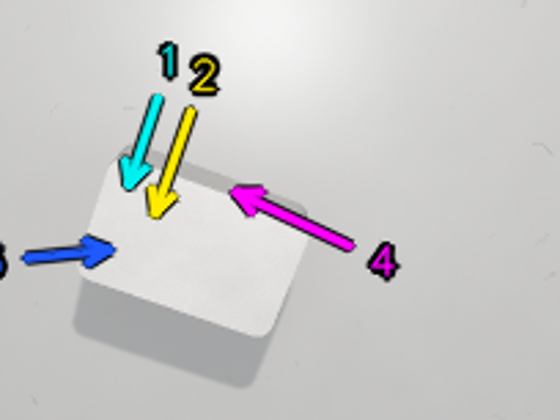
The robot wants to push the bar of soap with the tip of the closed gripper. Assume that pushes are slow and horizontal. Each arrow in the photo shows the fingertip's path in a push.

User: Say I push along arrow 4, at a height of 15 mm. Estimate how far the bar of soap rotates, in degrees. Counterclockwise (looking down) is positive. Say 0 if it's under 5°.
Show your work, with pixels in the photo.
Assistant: The push goes from (349, 246) to (236, 192).
In the photo, it goes mostly left.
The center of mass is at (195, 240).
The push's line passes above the center of mass.
Pushing left, above the center of mass, turns it counterclockwise.
Answer: 31
